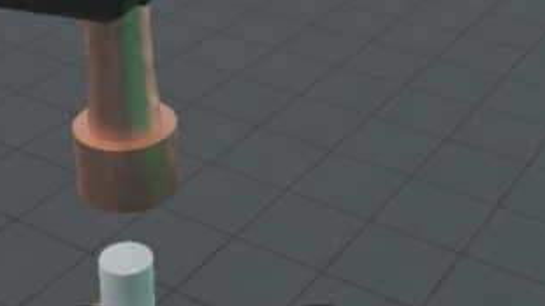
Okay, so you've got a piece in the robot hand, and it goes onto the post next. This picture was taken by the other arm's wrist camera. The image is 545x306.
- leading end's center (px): (129, 185)
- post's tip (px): (125, 258)
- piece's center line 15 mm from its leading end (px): (121, 86)
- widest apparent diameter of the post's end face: 54 px
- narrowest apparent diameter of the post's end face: 33 px
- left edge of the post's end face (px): (98, 260)
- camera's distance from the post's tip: 13.9 cm
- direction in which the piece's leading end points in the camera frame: [0.00, 0.89, 0.45]
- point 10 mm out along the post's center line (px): (122, 197)
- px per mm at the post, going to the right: 7.3
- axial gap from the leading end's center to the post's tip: 12.4 mm
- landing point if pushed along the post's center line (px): (133, 261)
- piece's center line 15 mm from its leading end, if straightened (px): (124, 84)
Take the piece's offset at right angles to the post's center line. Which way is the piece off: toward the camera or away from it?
Toward the camera, 0.8 mm.
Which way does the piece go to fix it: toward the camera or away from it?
Away from the camera, 0.8 mm.
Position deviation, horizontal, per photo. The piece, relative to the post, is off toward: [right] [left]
Right
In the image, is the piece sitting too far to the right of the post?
Yes
